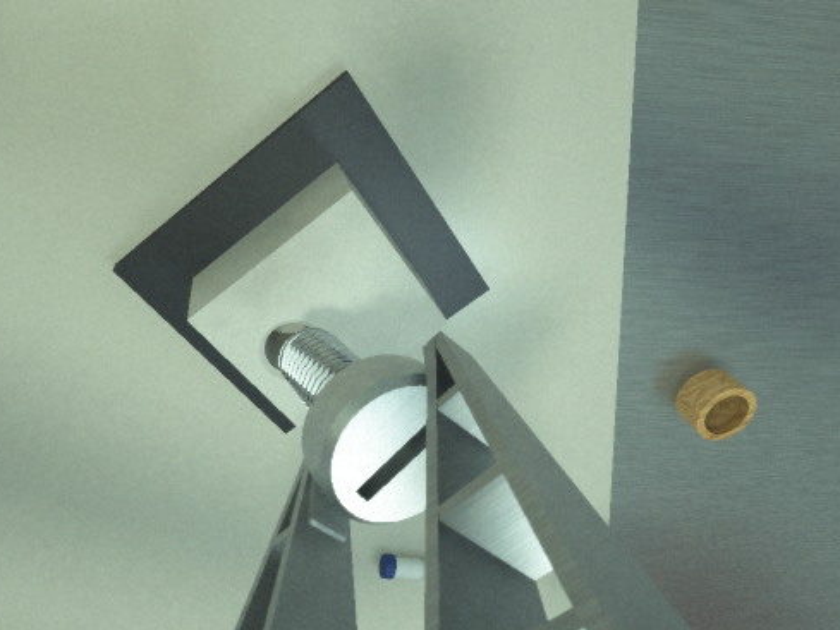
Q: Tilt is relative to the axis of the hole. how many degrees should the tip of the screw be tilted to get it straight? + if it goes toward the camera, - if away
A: +5°

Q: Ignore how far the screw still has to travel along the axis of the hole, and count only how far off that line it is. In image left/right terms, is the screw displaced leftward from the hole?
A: No

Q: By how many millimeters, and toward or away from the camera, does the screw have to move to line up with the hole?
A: 15.3 mm away from the camera.

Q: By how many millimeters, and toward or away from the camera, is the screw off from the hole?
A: 15.3 mm toward the camera.

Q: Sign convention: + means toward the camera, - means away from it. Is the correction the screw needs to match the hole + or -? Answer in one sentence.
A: The correction is -.

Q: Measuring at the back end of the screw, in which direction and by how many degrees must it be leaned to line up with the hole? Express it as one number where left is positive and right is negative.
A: +15°

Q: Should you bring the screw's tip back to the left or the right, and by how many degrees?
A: The right, 15°
